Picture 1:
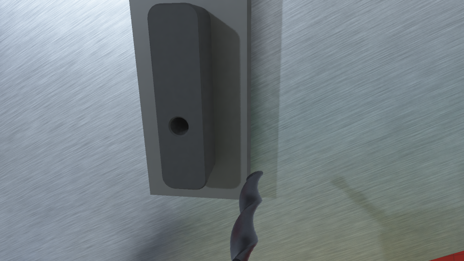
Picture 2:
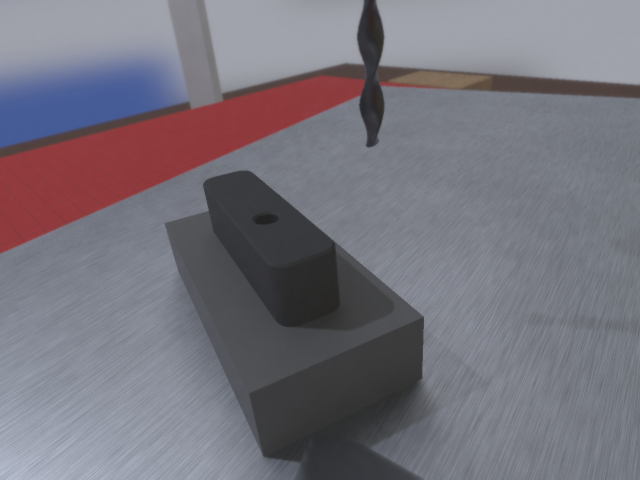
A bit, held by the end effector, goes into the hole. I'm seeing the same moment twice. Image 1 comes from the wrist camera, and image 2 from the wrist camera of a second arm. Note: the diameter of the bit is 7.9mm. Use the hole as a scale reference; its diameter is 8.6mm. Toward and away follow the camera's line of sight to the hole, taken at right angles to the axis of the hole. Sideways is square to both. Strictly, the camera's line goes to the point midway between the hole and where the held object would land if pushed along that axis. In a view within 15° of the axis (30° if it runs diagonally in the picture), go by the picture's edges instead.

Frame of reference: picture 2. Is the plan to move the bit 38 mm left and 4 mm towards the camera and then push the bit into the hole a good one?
No. Tilt the bit's tail end 3 degrees away from the camera, pivoting on its leading end. Then make that move, and slide it straight in.
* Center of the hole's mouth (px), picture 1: (179, 126)
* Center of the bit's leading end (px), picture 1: (254, 176)
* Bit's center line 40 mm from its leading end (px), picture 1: (242, 251)
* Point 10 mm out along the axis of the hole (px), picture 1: (172, 133)
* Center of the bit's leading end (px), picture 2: (372, 143)
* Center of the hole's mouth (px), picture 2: (266, 217)
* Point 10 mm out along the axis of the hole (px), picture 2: (262, 191)
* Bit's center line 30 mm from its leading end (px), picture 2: (370, 44)
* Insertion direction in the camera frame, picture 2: [0.09, 0.87, 0.49]
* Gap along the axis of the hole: 22 mm
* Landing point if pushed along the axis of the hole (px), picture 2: (374, 202)
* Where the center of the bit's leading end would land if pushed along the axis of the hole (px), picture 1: (257, 155)
